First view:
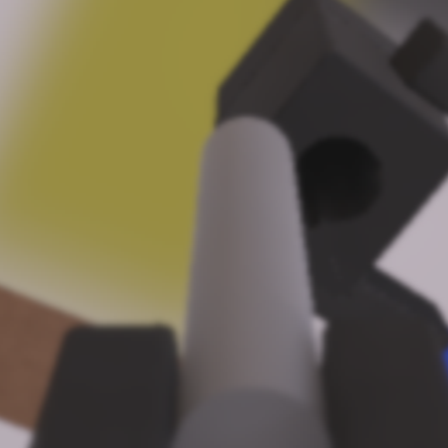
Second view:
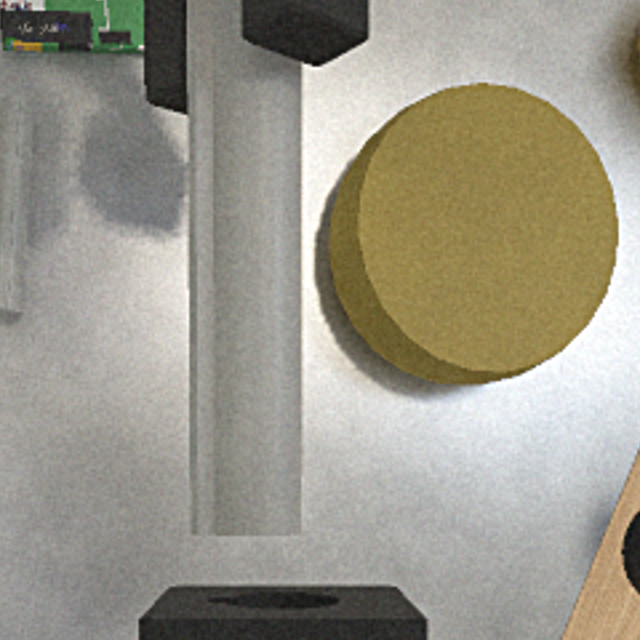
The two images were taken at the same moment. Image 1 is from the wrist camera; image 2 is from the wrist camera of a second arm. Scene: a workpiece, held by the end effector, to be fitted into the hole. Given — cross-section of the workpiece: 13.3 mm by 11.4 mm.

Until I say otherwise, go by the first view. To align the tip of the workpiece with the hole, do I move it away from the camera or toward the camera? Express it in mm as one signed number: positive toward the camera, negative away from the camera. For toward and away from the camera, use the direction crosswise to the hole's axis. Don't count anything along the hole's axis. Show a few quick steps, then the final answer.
The first view: tip at (246, 160), hole at (337, 179)
The second view: tip at (254, 532), hole at (283, 599)
Let g be the gap along the axis, d the offset away from the first view's camera, and s the offset to the right in the first view
s ≈ -11.3 mm
In the first view it looks -5.0 mm out along the axis: 0.35 g + 0.93 d + 0.1 s = -5.0
In the second view it looks 8.0 mm out along the axis: 0.99 g - 0.1 d - 0.1 s = 8.0
Solving: g = 6.3 mm, d = -6.5 mm
=> -6.5
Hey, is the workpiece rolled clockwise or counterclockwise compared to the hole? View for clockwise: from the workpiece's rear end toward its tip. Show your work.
Across its tip, its midline runs from (202, 151) to (289, 170)
Matched to the hole, that would run from (210, 134) to (281, 186)
So it's rolled about 24° counterclockwise
=> Counterclockwise
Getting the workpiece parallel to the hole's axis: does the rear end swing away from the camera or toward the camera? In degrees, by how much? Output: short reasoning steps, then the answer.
Tip at (246, 160)
50 mm back along its center line: (249, 356)
If it were straight, that would be at (249, 356)
The difference has a component of 0.0 px away from the camera
At about 10.84 px/mm, that's 0.0 / 10.84 = 0.0 mm
Its rear end leans asin(0.0 / 50) = 0° that way
=> 0 degrees
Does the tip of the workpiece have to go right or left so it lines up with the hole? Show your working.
Tip at (246, 160), hole at (337, 179)
Gap along the axis ≈ 6.2 mm
Pushed straight in, it lands at (245, 145)
Its miss has a component of 85.7 px left
Scale that way ≈ 7.57 px/mm
Offset = 85.7 / 7.57 = 11.3 mm
=> Right
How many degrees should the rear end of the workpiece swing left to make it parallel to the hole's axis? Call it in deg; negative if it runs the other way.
0
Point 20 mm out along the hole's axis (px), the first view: (351, 239)
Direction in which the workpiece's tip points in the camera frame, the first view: [-0.02, -0.24, 0.97]
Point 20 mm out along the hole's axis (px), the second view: (283, 410)
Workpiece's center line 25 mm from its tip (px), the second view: (253, 321)
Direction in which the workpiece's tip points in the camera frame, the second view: [0.00, 1.00, 0.06]
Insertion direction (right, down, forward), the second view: [0.00, 1.00, 0.06]
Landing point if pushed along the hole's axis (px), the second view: (254, 584)
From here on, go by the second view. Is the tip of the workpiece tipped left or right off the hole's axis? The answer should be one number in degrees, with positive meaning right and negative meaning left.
0
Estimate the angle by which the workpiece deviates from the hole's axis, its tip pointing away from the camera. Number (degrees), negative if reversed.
0
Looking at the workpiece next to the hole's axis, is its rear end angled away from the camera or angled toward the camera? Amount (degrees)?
0 degrees
